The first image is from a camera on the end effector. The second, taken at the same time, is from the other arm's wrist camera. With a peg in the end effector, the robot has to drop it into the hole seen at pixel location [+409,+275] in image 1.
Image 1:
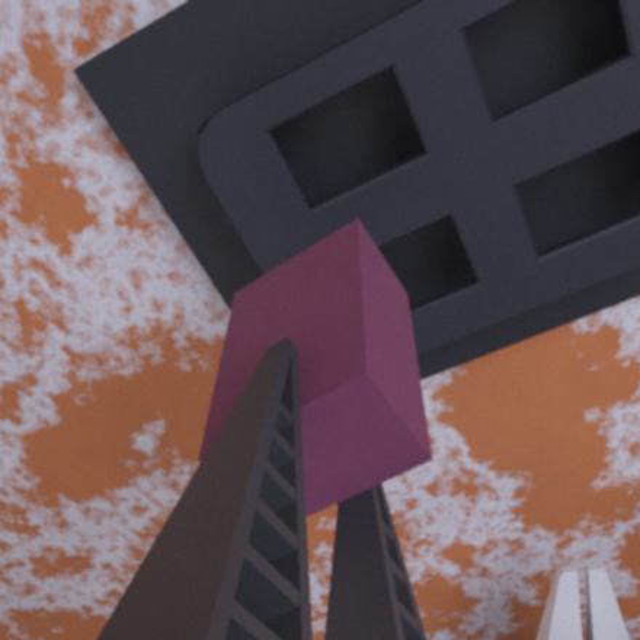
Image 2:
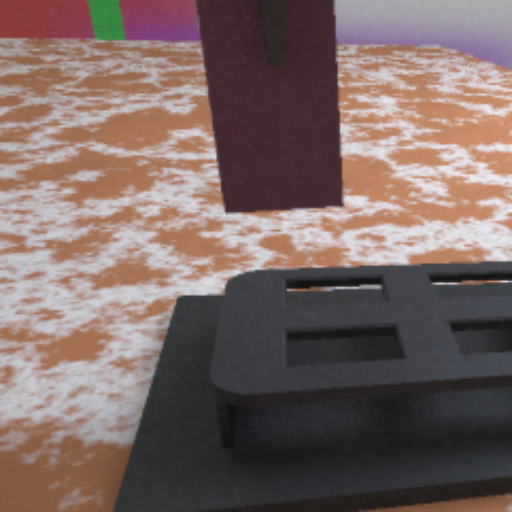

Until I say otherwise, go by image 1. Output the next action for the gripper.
Twist the peg 7 degrees clockwise, as seen from its tail end. Move the peg 25.1 mm right and 17.8 mm to the far side. Then guide it straight in.
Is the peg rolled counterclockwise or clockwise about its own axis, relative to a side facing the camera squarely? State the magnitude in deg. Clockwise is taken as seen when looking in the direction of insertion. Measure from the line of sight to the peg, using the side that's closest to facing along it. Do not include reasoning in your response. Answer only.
35 degrees counterclockwise
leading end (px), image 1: (321, 293)
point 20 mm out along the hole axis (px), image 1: (414, 306)
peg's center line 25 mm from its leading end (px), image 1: (319, 348)
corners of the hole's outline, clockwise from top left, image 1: (339, 267), (451, 216), (478, 284), (371, 329)
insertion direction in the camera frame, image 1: [0.00, -0.63, 0.78]
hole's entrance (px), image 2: (343, 343)
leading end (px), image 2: (281, 197)
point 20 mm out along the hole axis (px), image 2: (341, 288)
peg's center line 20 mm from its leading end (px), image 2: (275, 136)
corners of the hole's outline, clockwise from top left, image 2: (285, 329), (394, 323), (403, 357), (285, 365)
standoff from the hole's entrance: 42.4 mm
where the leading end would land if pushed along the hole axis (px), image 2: (291, 312)
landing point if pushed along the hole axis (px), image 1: (324, 227)
